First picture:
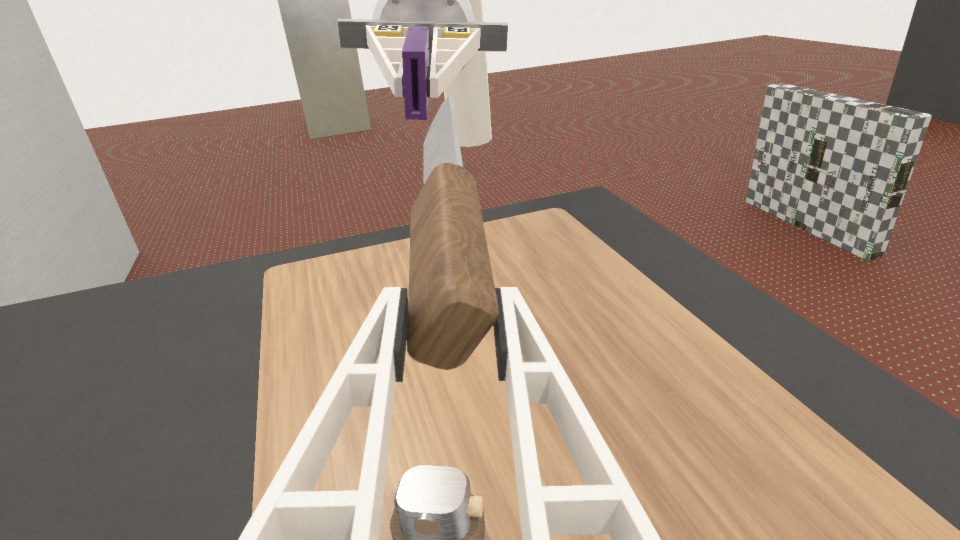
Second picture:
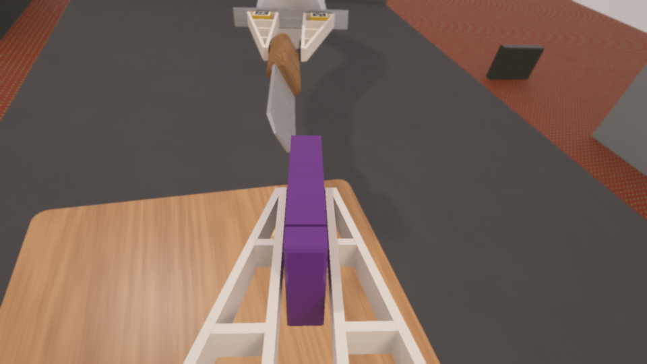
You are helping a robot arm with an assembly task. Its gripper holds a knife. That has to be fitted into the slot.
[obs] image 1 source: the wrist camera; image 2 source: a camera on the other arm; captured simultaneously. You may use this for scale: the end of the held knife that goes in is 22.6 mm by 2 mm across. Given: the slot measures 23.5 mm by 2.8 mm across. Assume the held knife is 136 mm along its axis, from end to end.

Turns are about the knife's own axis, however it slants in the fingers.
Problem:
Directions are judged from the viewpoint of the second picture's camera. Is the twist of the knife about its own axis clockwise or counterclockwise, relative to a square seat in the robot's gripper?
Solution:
Counterclockwise
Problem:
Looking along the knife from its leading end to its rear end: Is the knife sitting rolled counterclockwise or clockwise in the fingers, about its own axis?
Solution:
Counterclockwise
